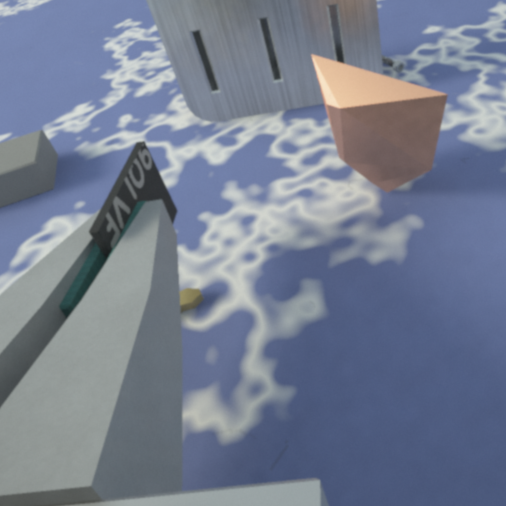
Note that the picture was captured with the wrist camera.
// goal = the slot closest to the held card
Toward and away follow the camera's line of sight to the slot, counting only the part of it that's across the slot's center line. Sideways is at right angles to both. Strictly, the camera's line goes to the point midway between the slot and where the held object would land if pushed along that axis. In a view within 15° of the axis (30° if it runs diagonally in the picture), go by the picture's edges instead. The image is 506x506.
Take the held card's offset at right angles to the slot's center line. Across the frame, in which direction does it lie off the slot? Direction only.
left
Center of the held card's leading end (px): (158, 177)
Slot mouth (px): (205, 63)
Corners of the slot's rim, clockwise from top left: (191, 32), (198, 31), (218, 90), (211, 92)
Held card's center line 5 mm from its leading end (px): (153, 190)
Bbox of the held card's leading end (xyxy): [136, 140, 177, 211]
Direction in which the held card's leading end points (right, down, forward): [0.02, -0.61, 0.79]
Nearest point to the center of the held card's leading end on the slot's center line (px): (166, 176)
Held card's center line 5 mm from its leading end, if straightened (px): (154, 189)
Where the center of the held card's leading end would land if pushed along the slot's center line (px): (200, 64)
